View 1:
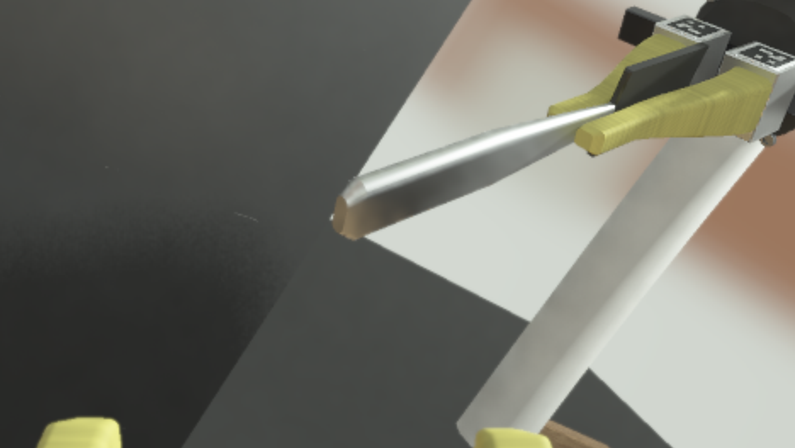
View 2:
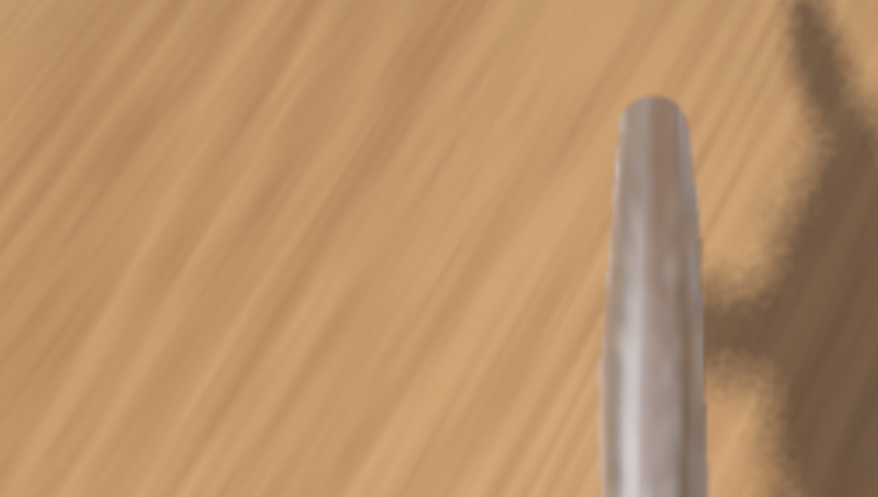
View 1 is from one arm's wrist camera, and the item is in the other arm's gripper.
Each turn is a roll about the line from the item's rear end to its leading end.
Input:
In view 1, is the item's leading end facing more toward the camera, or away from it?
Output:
Toward
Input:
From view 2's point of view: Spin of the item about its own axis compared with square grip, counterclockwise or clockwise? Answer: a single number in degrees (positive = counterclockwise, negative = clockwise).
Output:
7
